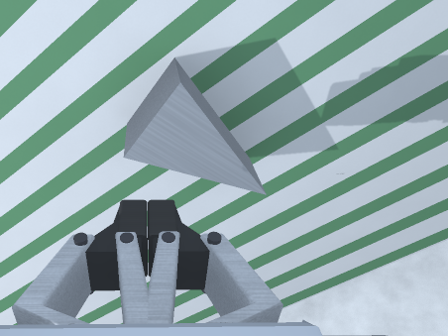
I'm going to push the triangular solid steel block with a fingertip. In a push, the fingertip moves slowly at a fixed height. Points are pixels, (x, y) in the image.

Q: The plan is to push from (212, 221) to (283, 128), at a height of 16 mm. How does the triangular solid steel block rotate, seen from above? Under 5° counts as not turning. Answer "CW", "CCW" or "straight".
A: CCW
